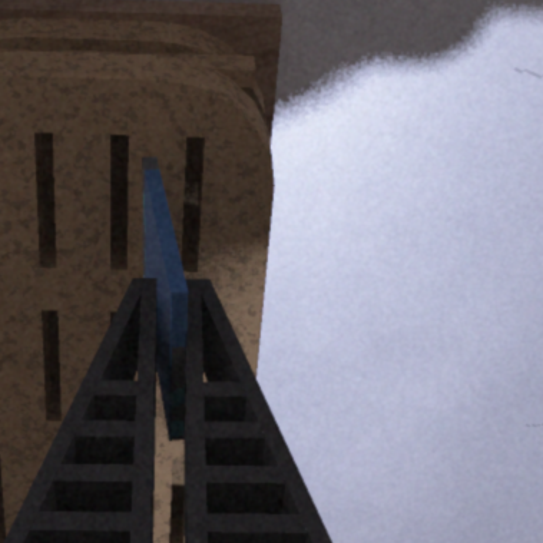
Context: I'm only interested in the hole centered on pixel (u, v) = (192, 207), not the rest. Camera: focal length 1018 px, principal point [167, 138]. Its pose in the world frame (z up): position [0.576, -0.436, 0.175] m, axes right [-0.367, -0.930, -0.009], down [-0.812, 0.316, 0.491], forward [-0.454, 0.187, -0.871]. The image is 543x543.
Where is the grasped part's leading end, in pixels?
[149, 225]

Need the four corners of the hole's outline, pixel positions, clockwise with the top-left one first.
[186, 136], [205, 137], [197, 272], [180, 271]

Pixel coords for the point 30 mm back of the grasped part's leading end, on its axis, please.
[176, 359]

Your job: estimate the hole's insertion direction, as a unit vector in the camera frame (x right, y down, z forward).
[0.01, -0.49, 0.87]

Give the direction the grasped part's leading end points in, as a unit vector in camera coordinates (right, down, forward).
[-0.13, -0.49, 0.86]

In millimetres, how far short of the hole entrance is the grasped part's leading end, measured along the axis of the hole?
3.9 mm

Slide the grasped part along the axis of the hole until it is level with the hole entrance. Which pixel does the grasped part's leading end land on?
[150, 210]

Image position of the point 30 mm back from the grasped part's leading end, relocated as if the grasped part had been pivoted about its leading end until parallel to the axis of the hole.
[143, 361]

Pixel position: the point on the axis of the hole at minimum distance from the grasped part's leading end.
[192, 221]

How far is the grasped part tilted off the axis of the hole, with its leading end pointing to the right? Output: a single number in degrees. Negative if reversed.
-8

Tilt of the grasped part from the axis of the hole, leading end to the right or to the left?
left

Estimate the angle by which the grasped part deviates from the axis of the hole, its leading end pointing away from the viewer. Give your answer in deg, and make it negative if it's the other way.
0

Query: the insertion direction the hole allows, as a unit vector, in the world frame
[0.00, 0.00, -1.00]

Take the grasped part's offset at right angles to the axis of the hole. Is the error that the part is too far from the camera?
Yes

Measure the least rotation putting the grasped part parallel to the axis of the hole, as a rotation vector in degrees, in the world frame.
[-7, 3, 0]

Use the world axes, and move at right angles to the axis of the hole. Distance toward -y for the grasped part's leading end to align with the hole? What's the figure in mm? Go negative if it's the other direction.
6.3

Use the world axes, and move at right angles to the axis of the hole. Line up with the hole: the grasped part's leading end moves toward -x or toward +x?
-x

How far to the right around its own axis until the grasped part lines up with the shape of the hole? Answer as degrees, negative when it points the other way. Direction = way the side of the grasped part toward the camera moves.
1

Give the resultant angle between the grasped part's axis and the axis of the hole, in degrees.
8 deg
